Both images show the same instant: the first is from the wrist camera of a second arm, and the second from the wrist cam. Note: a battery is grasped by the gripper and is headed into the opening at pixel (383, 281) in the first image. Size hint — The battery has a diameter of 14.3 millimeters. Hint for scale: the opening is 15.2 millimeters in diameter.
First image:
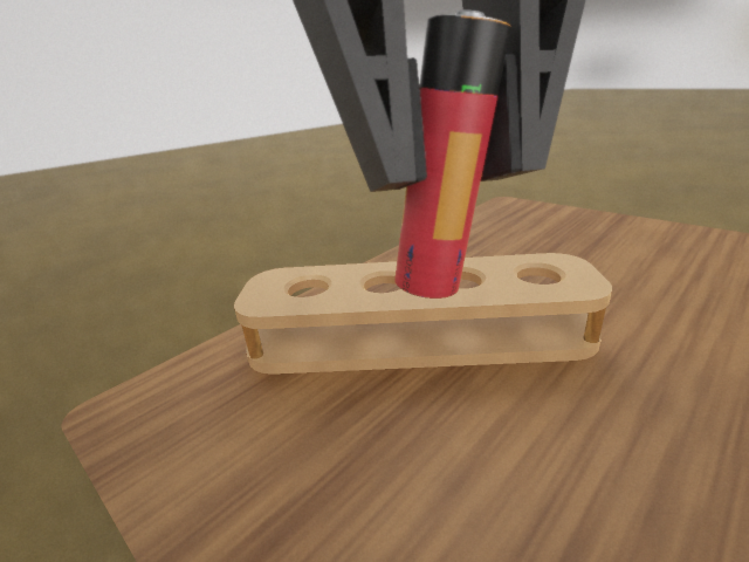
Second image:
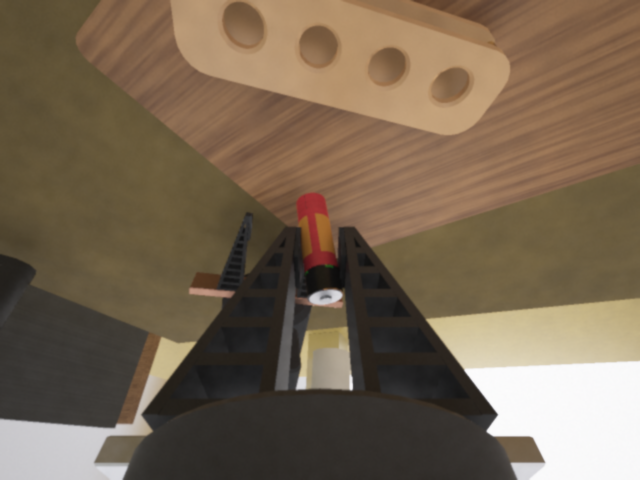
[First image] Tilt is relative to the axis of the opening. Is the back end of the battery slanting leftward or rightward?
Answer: It slants rightward.
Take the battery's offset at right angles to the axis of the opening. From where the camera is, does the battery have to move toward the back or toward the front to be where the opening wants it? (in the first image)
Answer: back
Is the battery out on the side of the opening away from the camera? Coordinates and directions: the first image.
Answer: No
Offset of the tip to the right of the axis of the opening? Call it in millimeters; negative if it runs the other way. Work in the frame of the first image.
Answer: 11.8
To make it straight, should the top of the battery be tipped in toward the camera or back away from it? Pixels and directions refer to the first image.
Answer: It should be tipped 2 degrees in toward the camera.
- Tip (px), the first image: [426, 284]
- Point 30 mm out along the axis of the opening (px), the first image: [378, 201]
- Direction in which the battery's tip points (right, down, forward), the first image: [-0.10, 0.89, 0.44]
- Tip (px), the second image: [310, 202]
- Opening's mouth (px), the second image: [318, 49]
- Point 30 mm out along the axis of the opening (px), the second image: [314, 92]
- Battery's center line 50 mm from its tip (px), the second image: [325, 297]
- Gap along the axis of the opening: 26.9 mm
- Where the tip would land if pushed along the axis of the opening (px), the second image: [313, 164]
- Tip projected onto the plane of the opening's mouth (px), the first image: [427, 379]
